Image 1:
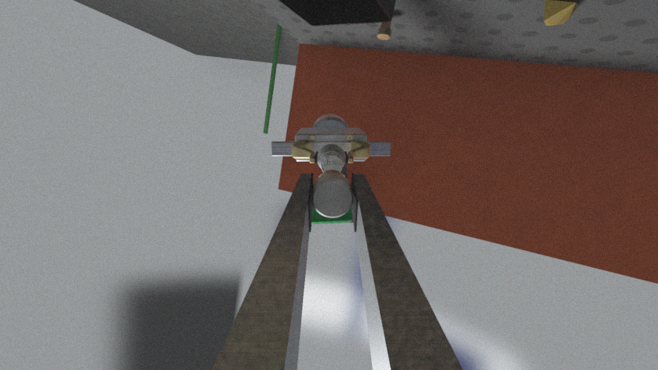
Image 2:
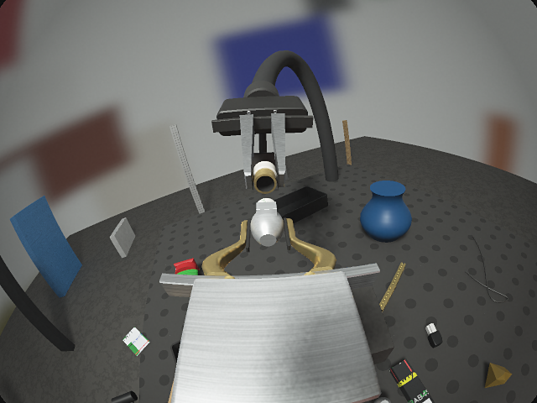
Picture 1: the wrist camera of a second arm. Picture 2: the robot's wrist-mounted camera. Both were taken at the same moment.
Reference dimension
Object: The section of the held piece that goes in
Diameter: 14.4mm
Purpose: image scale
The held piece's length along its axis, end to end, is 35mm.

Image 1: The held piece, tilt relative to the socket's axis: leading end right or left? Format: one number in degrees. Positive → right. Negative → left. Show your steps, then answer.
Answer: Leading end at (331, 165)
30 mm back along its center line: (331, 156)
If it were straight, that would be at (331, 156)
The difference has a component of 0.0 px left
At about 1.31 px/mm, that's 0.0 / 1.31 = 0.0 mm
Its rear end leans asin(0.0 / 30) = 0° that way
=> 0
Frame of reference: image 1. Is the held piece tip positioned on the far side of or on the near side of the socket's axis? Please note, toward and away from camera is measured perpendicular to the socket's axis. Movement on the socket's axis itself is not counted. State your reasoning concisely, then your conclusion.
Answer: Leading end at (331, 165), socket at (332, 184)
Gap along the axis ≈ 22.8 mm
Pushed straight in, it lands at (332, 174)
Its miss has a component of 9.7 px to the near side
Scale that way ≈ 1.66 px/mm
Offset = 9.7 / 1.66 = 5.8 mm
=> near side
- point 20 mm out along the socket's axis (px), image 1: (331, 175)
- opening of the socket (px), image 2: (265, 184)
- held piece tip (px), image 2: (266, 206)
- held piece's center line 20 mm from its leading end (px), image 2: (267, 223)
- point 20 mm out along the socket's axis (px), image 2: (265, 197)
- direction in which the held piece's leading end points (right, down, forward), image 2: [-0.03, -0.54, 0.84]
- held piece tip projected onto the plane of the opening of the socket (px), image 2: (265, 190)
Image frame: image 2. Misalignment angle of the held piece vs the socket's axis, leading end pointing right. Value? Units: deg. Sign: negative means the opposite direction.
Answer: 0
